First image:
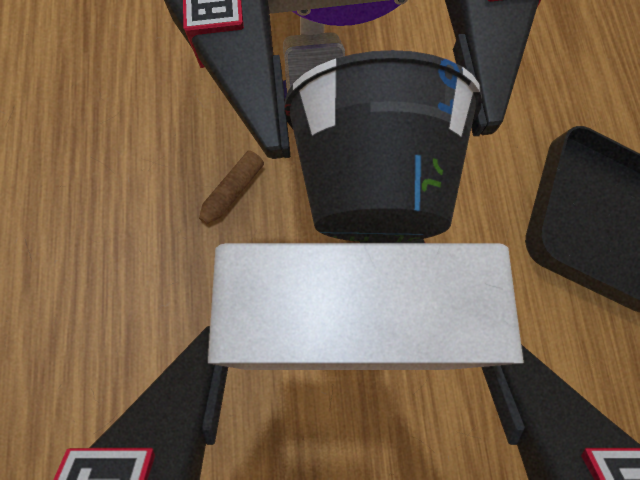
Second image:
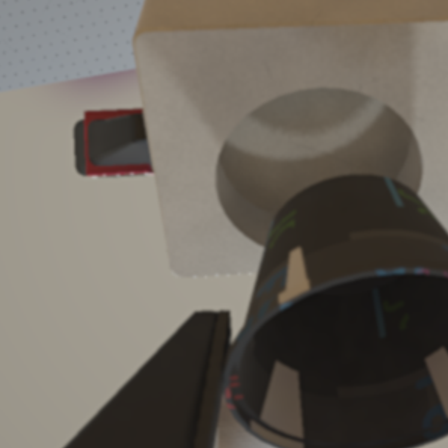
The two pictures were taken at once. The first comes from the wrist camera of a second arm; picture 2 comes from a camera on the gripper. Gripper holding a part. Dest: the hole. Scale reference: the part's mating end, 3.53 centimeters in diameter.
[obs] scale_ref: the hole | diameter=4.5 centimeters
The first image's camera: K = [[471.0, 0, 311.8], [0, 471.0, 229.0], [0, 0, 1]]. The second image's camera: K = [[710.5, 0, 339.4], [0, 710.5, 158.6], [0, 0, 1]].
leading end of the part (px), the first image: (381, 227)
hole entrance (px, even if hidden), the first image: (358, 269)
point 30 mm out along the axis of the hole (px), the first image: (355, 170)
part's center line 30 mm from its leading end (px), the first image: (380, 123)
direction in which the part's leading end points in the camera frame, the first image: [-0.03, 0.97, -0.25]
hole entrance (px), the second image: (320, 179)
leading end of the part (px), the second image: (350, 238)
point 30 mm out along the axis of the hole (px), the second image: (334, 276)
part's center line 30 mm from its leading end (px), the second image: (374, 354)
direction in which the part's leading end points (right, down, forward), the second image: [-0.14, -0.61, 0.78]
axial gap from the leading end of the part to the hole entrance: 9.2 mm
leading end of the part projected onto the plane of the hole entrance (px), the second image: (345, 211)
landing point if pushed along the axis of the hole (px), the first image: (382, 261)
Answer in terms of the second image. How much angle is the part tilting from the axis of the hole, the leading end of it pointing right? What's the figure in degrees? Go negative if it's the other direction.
-1
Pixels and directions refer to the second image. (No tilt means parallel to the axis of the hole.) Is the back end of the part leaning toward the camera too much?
No
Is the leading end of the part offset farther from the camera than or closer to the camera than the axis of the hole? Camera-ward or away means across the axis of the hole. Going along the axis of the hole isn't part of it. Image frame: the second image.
farther
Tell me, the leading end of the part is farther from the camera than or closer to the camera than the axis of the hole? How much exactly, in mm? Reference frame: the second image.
farther, 9.8 mm
